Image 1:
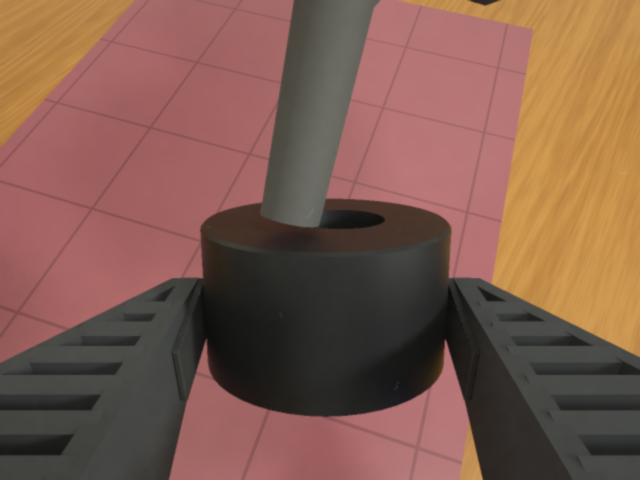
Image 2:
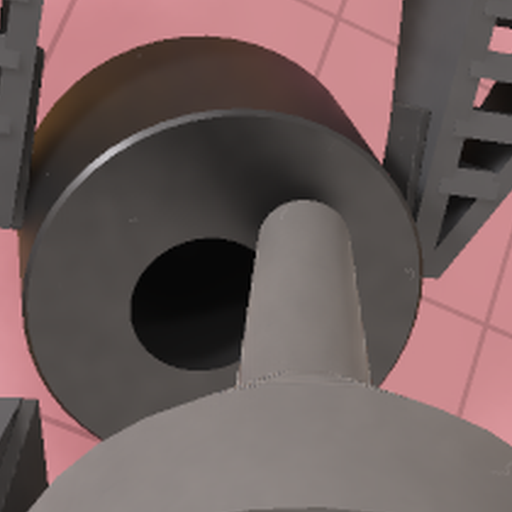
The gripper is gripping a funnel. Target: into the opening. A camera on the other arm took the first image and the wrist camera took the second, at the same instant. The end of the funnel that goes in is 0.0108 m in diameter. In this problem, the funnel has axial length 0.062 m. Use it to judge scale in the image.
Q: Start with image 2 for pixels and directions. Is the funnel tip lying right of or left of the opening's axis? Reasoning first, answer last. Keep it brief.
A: Tip at [304, 241], opening at [205, 306]
Gap along the axis ≈ 1.8 mm
Pushed straight in, it lands at [299, 233]
Its miss has a component of 114.5 px right
Scale that way ≈ 10.42 px/mm
Offset = 114.5 / 10.42 = 11.0 mm
So: right
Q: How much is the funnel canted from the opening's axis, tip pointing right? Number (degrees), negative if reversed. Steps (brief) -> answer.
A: Tip at [304, 241]
30 mm back along its center line: [304, 424]
If it were straight, that would be at [391, 416]
The difference has a component of 84.5 px left
At about 13.52 px/mm, that's 84.5 / 13.52 = 6.2 mm
Its back end leans asin(6.2 / 30) = 12° that way, so its tip points right
So: 12
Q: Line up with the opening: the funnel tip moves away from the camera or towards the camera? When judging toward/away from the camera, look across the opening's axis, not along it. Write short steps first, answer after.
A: Image 2: tip at [304, 241], opening at [205, 306]
Image 1: tip at [289, 219], opening at [339, 218]
Let g be the gap along the axis, d the offset away from image 2's camera, and s the offset to the right in image 2
s ≈ 11.0 mm
In image 2 it looks -3.0 mm out along the axis: 0.5 g + 0.86 d - 0.08 s = -3.0
In image 1 it looks -0.1 mm out along the axis: 0.98 g + 0.18 d - 0.12 s = -0.1
Solving: g = 1.9 mm, d = -3.6 mm
So: away
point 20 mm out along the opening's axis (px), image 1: [340, 90]
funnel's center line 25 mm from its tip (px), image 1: [325, 42]
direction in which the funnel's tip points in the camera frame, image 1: [-0.21, 0.96, 0.17]
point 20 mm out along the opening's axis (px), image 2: [242, 420]
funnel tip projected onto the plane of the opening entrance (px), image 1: [290, 231]
